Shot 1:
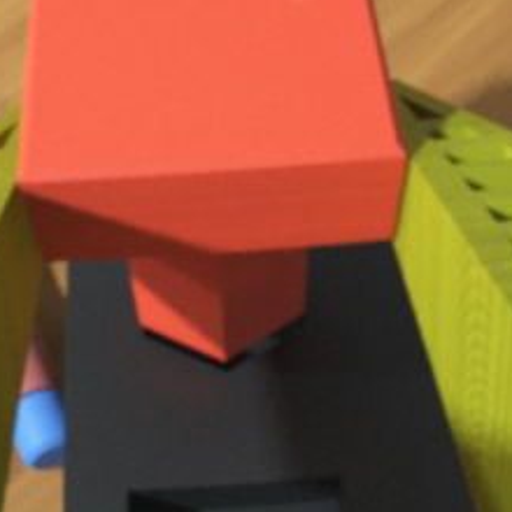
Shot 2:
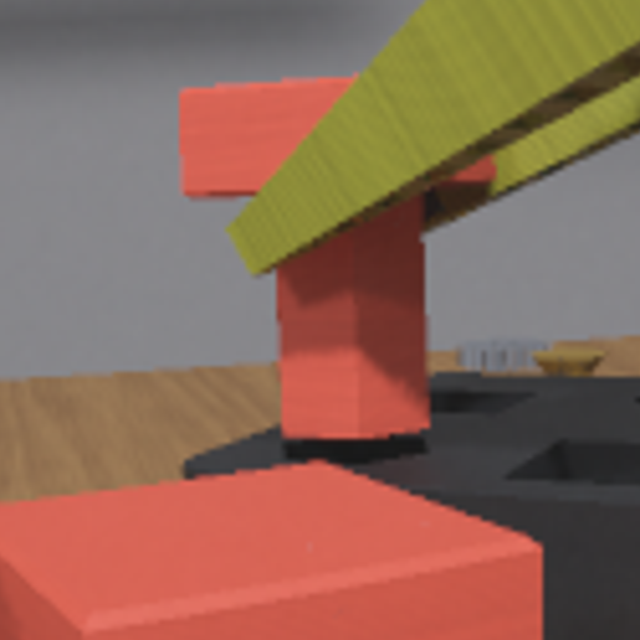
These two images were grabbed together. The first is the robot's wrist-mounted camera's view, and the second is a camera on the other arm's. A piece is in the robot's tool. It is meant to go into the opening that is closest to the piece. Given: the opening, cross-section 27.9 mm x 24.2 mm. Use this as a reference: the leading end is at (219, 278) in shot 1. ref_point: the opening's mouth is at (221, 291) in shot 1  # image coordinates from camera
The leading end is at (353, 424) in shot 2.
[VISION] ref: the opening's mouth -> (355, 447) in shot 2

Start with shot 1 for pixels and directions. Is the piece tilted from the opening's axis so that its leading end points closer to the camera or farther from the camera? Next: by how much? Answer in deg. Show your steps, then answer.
Leading end at (219, 278)
50 mm back along its center line: (204, 59)
If it were straight, that would be at (204, 60)
The difference has a component of 0.6 px farther from the camera
At about 6.61 px/mm, that's 0.6 / 6.61 = 0.1 mm
Its tail end leans asin(0.1 / 50) = 0° that way
Answer: 0°
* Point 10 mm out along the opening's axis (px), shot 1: (218, 258)
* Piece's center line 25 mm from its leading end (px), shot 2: (348, 274)
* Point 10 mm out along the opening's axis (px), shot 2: (353, 388)
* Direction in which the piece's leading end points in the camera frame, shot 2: [0.04, 1.00, 0.07]
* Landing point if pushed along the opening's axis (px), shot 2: (354, 447)
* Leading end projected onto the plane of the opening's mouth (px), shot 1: (220, 291)

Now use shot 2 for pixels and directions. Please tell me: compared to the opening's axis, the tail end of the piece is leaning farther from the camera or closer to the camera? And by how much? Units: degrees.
0°

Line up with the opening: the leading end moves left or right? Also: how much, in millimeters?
0.1 mm right

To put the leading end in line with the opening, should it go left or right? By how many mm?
0.1 mm right
